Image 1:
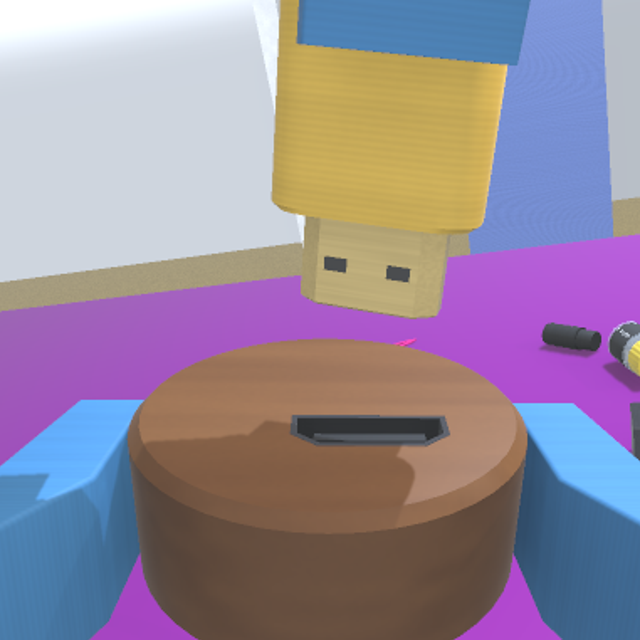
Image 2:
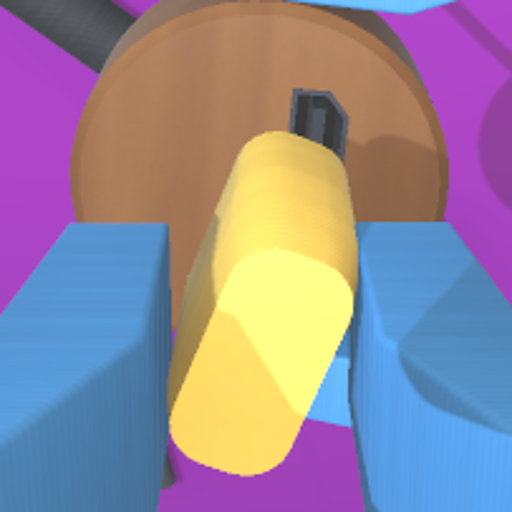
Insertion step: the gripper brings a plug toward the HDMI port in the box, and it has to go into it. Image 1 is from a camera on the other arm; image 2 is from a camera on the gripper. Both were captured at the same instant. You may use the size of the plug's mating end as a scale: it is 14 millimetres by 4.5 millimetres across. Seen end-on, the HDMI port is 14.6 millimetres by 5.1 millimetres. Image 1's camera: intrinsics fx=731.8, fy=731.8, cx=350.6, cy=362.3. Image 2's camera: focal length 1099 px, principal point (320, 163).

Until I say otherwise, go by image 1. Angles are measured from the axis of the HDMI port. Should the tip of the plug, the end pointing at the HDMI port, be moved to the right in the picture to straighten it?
Yes
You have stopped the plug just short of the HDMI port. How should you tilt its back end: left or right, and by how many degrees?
Left, 4°
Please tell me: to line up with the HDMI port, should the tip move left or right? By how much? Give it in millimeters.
right, 0.6 mm
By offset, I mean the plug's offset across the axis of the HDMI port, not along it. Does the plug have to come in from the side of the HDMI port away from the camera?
Yes
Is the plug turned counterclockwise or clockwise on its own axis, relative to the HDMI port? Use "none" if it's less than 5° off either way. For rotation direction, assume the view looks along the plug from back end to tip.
clockwise
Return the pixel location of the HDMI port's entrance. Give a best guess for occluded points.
(369, 430)
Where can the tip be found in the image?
(367, 305)
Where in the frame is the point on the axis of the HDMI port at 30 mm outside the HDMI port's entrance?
(380, 112)
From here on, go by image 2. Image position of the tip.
(266, 201)
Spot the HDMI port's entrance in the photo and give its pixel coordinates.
(314, 160)
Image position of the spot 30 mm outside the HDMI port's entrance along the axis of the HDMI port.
(328, 295)
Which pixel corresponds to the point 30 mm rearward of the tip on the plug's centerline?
(260, 344)
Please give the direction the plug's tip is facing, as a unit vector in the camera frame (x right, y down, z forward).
[-0.03, -0.31, 0.95]
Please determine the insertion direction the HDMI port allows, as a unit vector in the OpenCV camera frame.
[-0.04, -0.37, 0.93]
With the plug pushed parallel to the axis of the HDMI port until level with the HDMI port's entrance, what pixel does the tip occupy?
(266, 158)
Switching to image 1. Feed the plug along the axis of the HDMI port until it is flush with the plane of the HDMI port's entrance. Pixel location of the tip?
(364, 406)
